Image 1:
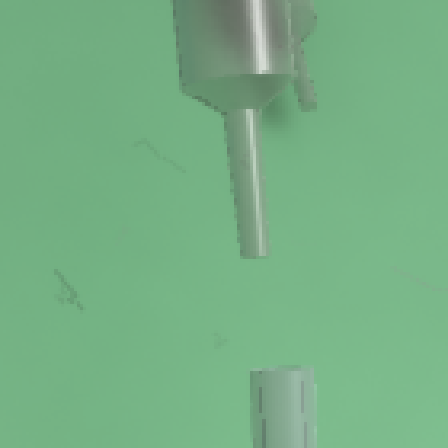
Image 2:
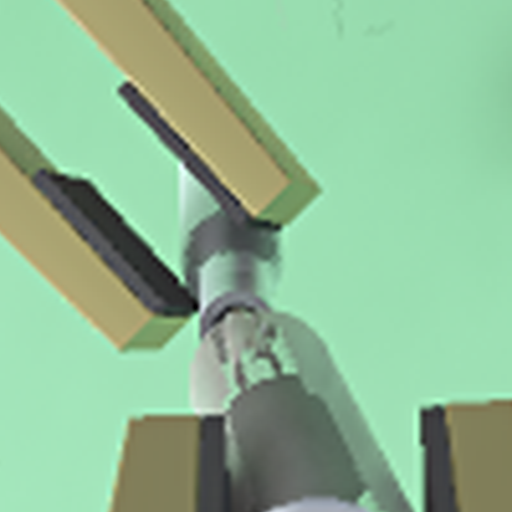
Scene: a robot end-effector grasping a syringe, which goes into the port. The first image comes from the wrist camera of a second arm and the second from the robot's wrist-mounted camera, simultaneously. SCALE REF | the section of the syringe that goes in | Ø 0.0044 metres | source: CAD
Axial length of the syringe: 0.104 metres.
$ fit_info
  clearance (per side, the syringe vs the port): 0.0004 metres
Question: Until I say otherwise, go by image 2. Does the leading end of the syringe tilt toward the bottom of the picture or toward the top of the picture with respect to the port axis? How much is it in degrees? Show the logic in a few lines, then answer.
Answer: Leading end at (239, 327)
50 mm back along its center line: (305, 487)
If it were straight, that would be at (252, 487)
The difference has a component of 0.7 px toward the bottom of the picture
At about 12.12 px/mm, that's 0.7 / 12.12 = 0.1 mm
Its back end leans asin(0.1 / 50) = 0° that way
Final answer: 0 degrees
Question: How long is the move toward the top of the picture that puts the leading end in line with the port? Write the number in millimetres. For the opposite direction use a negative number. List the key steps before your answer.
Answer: Leading end at (239, 327), port at (237, 328)
Gap along the axis ≈ 13.3 mm
Pushed straight in, it lands at (236, 294)
Its miss has a component of 34.0 px toward the top of the picture
Scale that way ≈ 9.5 px/mm
Offset = 34.0 / 9.5 = 3.6 mm
Final answer: -3.6
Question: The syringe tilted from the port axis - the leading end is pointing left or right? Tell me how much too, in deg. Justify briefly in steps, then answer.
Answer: Leading end at (239, 327)
50 mm back along its center line: (305, 487)
If it were straight, that would be at (252, 487)
The difference has a component of 52.3 px right
At about 12.72 px/mm, that's 52.3 / 12.72 = 4.1 mm
Its back end leans asin(4.1 / 50) = 5° that way, so its leading end points left
Final answer: left, 5 degrees
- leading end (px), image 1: (255, 257)
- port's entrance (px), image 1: (281, 368)
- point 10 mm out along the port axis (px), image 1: (277, 284)
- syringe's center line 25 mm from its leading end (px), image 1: (233, 35)
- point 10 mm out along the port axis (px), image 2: (239, 354)
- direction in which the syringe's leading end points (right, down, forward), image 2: [-0.11, -0.38, 0.92]
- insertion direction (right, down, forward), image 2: [-0.03, -0.38, 0.92]
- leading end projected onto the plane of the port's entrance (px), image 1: (260, 371)
